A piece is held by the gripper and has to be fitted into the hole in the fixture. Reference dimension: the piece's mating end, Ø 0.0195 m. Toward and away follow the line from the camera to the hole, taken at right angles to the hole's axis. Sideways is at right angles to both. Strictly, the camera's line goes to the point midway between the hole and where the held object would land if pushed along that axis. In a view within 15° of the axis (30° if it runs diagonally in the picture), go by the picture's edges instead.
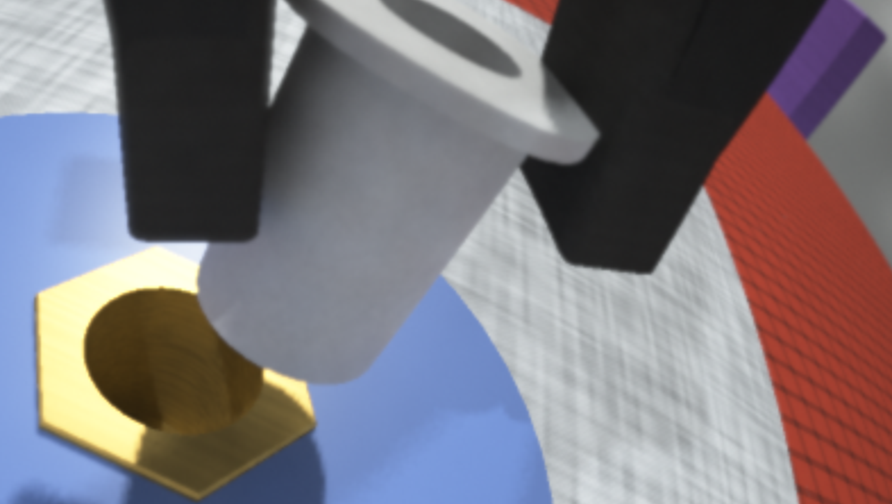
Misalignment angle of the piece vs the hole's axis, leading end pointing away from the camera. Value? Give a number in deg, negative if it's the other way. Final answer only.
-5
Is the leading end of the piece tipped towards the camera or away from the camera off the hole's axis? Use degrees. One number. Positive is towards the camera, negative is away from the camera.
+5
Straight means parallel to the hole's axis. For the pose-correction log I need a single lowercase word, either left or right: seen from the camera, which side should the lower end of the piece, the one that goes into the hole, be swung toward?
right
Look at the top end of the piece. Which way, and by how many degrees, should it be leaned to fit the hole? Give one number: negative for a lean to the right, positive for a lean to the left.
+3°
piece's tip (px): (290, 305)
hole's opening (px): (175, 355)
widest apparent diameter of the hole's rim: 185 px
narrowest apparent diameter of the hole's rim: 142 px
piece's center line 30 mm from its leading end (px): (445, 40)
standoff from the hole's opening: 10.5 mm
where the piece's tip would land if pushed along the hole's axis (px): (257, 369)
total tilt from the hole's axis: 6°
